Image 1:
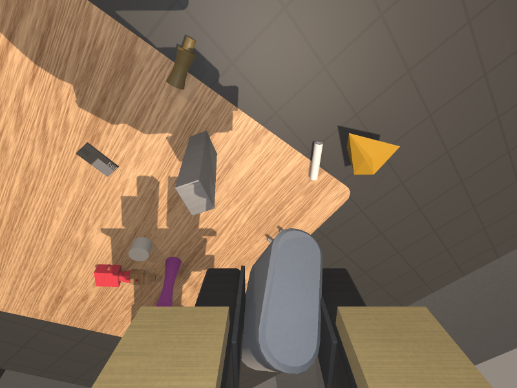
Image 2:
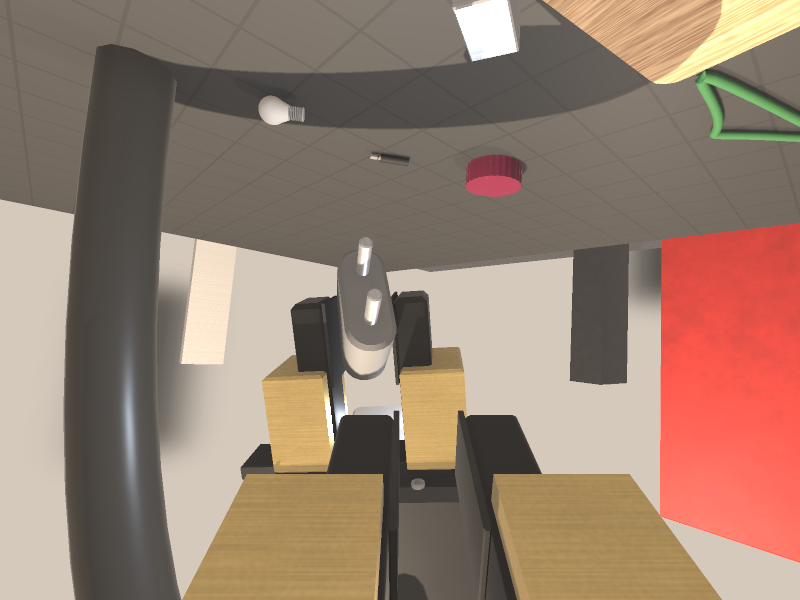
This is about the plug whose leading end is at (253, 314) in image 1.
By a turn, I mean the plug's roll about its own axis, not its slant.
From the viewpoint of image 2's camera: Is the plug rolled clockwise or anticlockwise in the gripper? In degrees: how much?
anticlockwise, 10°
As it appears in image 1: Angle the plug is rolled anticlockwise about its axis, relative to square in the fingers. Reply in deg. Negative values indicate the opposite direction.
-10
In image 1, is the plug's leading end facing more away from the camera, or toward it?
away
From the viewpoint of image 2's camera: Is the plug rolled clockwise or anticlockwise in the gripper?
anticlockwise
